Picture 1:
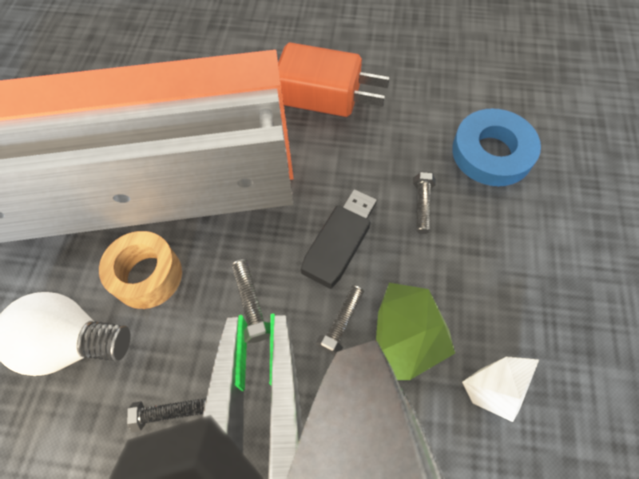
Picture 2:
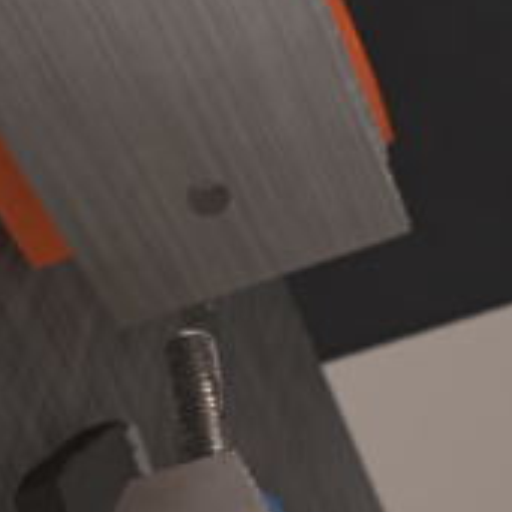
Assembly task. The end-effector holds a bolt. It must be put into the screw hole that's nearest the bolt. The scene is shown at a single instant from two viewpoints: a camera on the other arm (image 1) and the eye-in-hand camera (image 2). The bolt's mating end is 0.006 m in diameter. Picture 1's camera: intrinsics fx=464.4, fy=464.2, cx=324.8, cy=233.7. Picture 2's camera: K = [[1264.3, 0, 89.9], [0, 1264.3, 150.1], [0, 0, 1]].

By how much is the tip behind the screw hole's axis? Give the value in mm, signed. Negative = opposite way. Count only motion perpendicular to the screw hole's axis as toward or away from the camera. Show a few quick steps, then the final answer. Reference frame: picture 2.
Picture 2: tip at [190, 344], screw hole at [207, 198]
Picture 1: tip at [239, 263], screw hole at [245, 183]
Let g be the gap along the axis, d the offset away from picture 2's camera, and s the offset to the right in picture 2
s ≈ -3.8 mm
In picture 2 it looks 16.9 mm out along the axis: 0.6 g + 0.8 d + 0.01 s = 16.9
In picture 1 it looks 29.0 mm out along the axis: 0.84 g + 0.11 d - 0.54 s = 29.0
Solving: g = 32.5 mm, d = -3.2 mm
Answer: -3.2
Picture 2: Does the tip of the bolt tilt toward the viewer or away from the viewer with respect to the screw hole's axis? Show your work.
If it were straight, the bolt would be seen about 44° from end-on
It's seen about 54° from end-on
Its rear end leans 54 - 44 = 10° away from the viewer, so its tip points toward the viewer
Answer: toward
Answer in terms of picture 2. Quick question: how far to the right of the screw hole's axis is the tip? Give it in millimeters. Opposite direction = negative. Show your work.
Tip at [190, 344], screw hole at [207, 198]
Gap along the axis ≈ 32.7 mm
Pushed straight in, it lands at [178, 180]
Its miss has a component of 27.2 px to the left
Scale that way ≈ 7.22 px/mm
Offset = 27.2 / 7.22 = 3.8 mm
Answer: -3.8
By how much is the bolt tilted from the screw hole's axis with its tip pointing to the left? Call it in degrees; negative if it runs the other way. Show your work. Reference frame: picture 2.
Tip at [190, 344]
10 mm back along its center line: [199, 417]
If it were straight, that would be at [194, 407]
The difference has a component of 3.8 px to the right
At about 9.02 px/mm, that's 3.8 / 9.02 = 0.4 mm
Its rear end leans asin(0.4 / 10) = 2° that way, so its tip points to the left
Answer: 2
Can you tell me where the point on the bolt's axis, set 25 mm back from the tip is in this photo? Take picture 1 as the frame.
[257, 327]
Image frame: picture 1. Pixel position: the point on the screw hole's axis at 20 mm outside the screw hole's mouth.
[248, 227]
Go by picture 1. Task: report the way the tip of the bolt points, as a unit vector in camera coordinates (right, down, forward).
[-0.32, -0.86, 0.41]
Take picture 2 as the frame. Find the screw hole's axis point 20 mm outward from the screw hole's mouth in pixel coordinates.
[217, 293]
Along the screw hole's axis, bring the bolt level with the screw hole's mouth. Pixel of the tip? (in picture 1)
[234, 187]
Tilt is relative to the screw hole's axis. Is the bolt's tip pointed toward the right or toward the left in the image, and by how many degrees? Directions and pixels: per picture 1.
Toward the left, 10°
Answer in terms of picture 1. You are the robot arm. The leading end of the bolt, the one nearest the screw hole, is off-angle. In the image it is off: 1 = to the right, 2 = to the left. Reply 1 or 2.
2
